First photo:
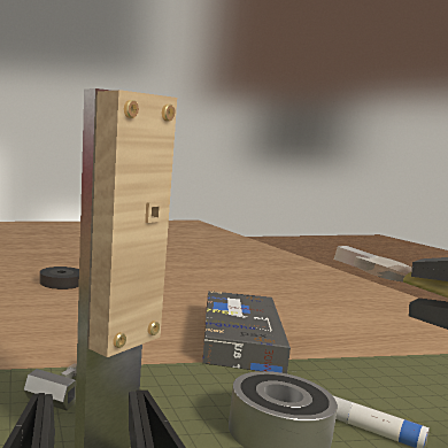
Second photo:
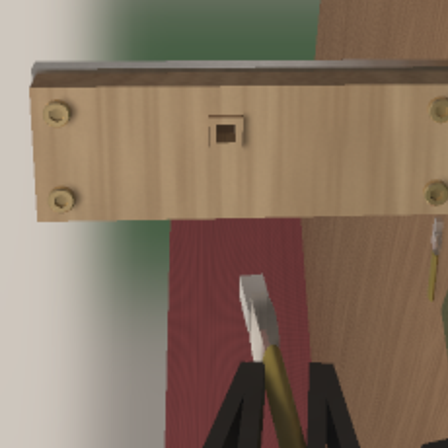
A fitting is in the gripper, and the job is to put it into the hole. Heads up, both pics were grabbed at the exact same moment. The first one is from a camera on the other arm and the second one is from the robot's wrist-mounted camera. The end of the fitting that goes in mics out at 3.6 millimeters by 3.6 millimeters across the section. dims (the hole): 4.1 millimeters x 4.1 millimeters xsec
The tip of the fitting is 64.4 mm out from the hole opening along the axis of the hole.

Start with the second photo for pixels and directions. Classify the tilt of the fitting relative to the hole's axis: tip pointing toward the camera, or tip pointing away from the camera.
toward
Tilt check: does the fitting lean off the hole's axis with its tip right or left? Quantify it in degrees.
left, 7 degrees
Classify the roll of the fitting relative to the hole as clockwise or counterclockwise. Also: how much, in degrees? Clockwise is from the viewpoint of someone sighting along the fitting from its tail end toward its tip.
Can't tell exactly from this view: probably between 13 degrees clockwise and 16 degrees counterclockwise. I'd look again from closer, or from another side.
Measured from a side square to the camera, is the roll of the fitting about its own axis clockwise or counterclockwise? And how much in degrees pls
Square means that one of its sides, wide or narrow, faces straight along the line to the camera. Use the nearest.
Hard to tell from this view: probably between 25 degrees clockwise and 4 degrees counterclockwise. A closer look or another angle would help.
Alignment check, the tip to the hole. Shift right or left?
left
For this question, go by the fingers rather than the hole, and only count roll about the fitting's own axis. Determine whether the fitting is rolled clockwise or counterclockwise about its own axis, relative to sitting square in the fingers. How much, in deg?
Can't tell exactly from this view: somewhere between 22 degrees clockwise and 7 degrees counterclockwise. I'd look again from closer, or from another side.
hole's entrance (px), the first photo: x=155, y=212
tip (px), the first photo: x=339, y=252
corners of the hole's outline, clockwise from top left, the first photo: x=151, y=207, x=159, y=206, x=158, y=217, x=151, y=218
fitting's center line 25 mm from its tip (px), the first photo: x=441, y=287
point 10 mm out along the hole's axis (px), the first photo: x=177, y=215
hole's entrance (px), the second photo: x=226, y=133
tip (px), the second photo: x=250, y=283
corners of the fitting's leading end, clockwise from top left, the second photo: x=239, y=275, x=262, y=273, x=261, y=291, x=239, y=294
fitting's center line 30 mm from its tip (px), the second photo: x=287, y=426
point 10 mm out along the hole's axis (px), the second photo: x=226, y=151
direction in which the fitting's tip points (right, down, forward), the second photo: [-0.22, -0.47, 0.86]
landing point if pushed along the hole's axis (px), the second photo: x=239, y=136
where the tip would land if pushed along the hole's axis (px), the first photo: x=153, y=220
